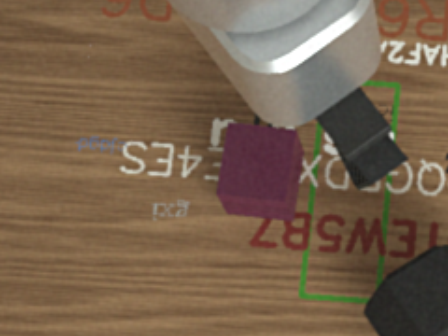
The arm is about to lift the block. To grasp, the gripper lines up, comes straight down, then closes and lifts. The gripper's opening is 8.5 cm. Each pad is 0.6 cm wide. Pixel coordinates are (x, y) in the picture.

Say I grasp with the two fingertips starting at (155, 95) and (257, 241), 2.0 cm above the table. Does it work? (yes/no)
no
